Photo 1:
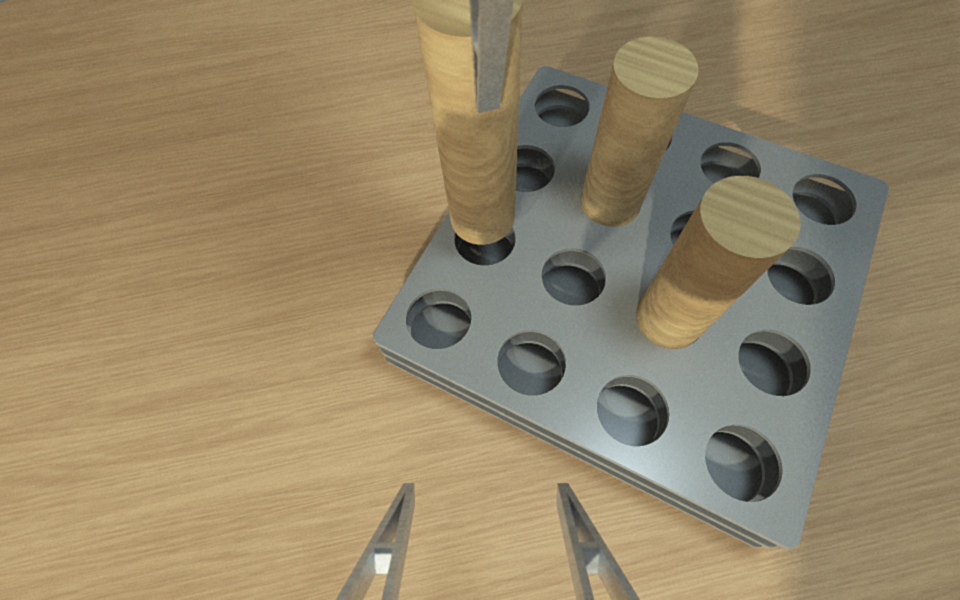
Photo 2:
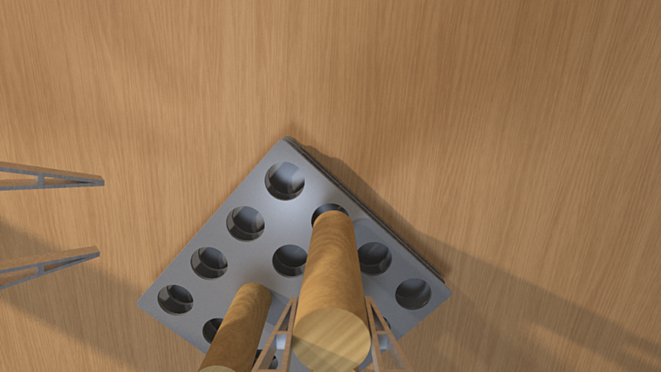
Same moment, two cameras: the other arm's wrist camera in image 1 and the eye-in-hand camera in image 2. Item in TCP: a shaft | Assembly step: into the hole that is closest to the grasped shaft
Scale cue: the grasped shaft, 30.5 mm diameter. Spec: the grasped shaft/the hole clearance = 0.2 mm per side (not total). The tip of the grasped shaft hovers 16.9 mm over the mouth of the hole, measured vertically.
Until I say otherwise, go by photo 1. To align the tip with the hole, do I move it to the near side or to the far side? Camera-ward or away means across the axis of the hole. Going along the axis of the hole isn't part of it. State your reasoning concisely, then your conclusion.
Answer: Photo 1: tip at (482, 216), hole at (484, 238)
Photo 2: tip at (333, 229), hole at (330, 221)
Let g be the gap along the axis, d the offset away from photo 1's camera, and s the offset to the right in photo 1
s ≈ -0.6 mm
In photo 1 it looks 10.4 mm out along the axis: 0.51 g + 0.86 d = 10.4
In photo 2 it looks 2.2 mm across the axis (right is positive): 0.97 d - 0.23 s = 2.2
Solving: g = 16.8 mm, d = 2.1 mm
Final answer: near side

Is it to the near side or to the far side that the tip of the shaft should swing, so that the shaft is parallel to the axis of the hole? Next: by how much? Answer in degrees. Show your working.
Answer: If it were straight, the shaft would be seen about 33° from end-on
It's seen about 32° from end-on
Its tail end leans 33 - 32 = 1° to the near side, so its tip points to the far side
Final answer: near side, 1°

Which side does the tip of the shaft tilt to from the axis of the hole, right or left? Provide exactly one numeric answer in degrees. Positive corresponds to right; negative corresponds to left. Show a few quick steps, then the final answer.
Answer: Tip at (482, 216)
50 mm back along its center line: (477, 147)
If it were straight, that would be at (478, 145)
The difference has a component of 1.2 px left
At about 2.59 px/mm, that's 1.2 / 2.59 = 0.5 mm
Its tail end leans asin(0.5 / 50) = 1° that way, so its tip points right
Final answer: +1

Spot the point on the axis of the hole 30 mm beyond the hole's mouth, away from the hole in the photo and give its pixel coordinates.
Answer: (483, 204)

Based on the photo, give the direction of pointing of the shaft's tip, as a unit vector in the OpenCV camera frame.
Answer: [0.04, 0.39, 0.92]

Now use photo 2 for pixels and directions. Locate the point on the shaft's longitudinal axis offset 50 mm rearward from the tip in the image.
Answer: (332, 262)

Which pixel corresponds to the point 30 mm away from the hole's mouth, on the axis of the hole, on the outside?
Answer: (330, 237)

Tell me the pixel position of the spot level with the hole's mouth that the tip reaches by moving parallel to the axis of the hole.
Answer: (333, 221)

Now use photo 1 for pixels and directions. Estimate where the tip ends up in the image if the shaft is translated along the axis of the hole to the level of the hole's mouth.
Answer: (483, 234)

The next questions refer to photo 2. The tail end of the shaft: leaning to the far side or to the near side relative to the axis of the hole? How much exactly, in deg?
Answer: near side, 1°
